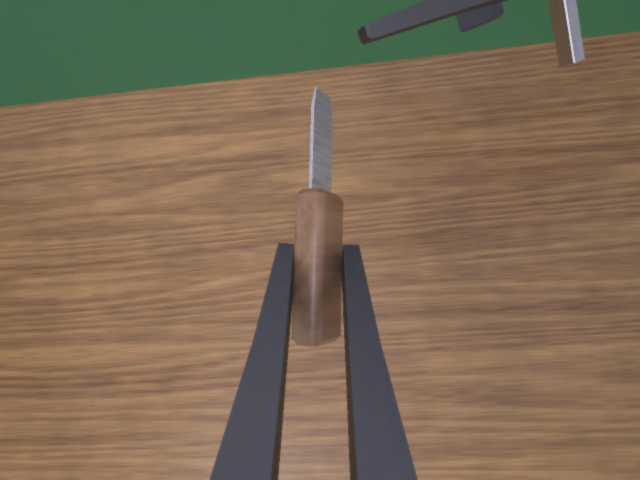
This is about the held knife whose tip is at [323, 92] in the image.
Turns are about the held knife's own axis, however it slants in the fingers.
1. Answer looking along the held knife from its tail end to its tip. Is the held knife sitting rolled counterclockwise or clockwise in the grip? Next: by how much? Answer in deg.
Counterclockwise, 30°
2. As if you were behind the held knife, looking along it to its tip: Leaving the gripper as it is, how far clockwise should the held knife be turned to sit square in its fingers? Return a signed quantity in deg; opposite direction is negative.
+30
